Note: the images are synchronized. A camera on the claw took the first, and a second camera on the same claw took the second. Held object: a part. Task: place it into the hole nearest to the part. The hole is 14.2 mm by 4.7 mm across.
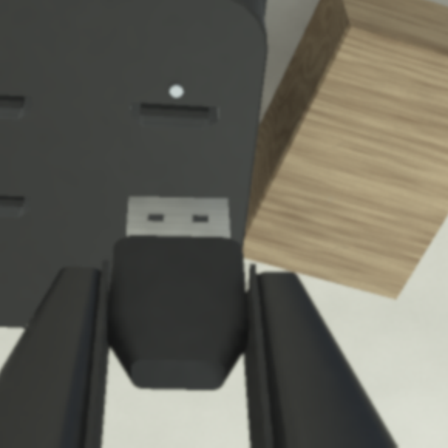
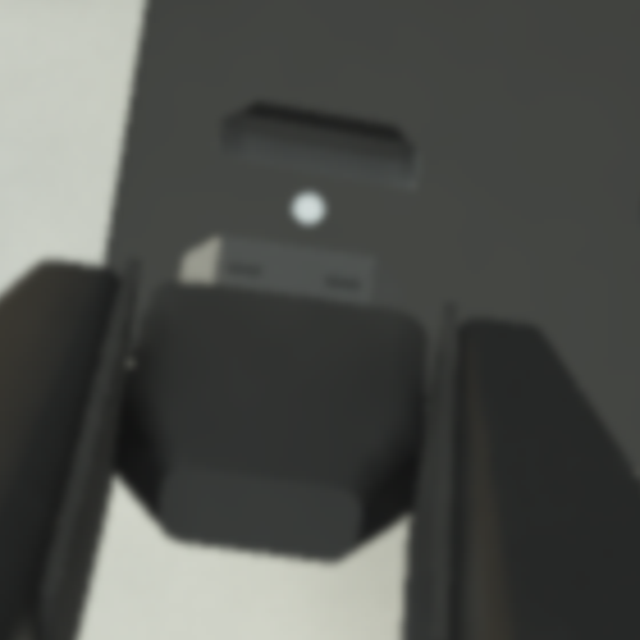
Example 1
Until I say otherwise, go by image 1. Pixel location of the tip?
(177, 208)

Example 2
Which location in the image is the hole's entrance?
(174, 116)

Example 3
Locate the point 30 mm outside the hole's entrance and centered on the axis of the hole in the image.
(173, 257)

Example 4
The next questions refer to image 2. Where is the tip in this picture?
(293, 275)

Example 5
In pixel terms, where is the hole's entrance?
(321, 142)

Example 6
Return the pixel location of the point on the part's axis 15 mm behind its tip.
(276, 398)

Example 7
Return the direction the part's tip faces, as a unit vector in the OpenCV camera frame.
[0.03, -0.36, 0.93]

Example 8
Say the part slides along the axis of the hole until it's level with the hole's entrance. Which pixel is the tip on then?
(313, 135)

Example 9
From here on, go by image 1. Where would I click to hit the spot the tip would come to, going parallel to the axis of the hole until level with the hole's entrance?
(178, 119)

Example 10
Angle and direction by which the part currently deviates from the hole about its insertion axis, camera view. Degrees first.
2.3° counterclockwise

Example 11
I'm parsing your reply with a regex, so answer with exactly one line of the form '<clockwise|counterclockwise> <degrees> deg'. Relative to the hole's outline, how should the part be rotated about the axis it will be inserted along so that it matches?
clockwise 2.3 deg

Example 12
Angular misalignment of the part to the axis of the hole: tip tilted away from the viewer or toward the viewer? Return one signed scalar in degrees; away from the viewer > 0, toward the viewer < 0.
0.0

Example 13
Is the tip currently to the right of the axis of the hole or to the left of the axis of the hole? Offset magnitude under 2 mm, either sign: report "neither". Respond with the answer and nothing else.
neither

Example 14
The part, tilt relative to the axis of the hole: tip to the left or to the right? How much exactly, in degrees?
0.0°

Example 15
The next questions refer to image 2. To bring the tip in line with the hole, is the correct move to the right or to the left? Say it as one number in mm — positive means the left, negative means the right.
-0.6
